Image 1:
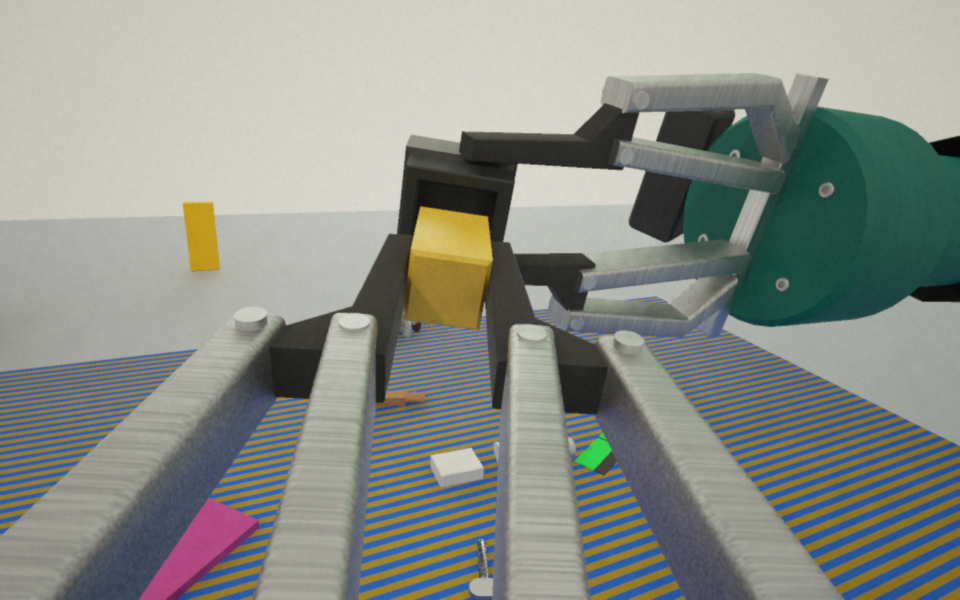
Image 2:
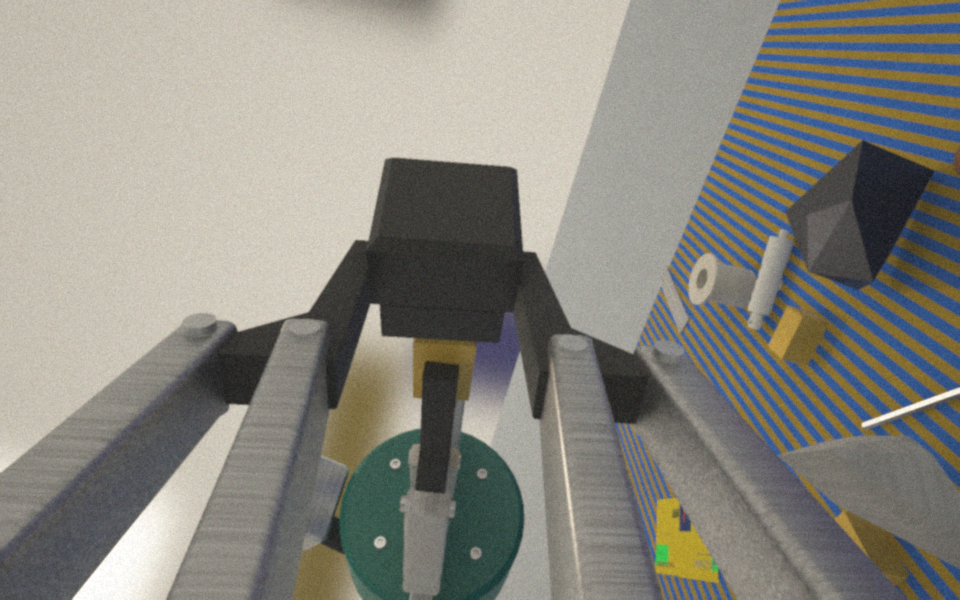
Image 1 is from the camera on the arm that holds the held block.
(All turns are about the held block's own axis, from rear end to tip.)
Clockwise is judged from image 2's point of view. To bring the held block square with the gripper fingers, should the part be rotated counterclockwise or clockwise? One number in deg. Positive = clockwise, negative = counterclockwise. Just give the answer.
4
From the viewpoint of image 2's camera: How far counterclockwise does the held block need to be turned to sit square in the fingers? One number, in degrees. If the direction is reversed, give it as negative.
-4
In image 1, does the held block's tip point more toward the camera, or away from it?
Away
